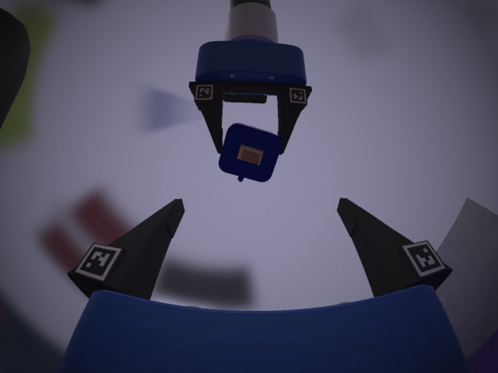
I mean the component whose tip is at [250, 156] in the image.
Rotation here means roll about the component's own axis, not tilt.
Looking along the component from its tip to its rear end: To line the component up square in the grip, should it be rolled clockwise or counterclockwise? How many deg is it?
counterclockwise, 15°
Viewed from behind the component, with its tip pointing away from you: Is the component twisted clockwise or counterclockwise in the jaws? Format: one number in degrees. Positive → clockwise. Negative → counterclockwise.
-15
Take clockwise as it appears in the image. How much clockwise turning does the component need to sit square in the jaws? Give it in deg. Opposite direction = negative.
-15
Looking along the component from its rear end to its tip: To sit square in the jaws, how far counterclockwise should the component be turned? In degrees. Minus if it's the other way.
-15
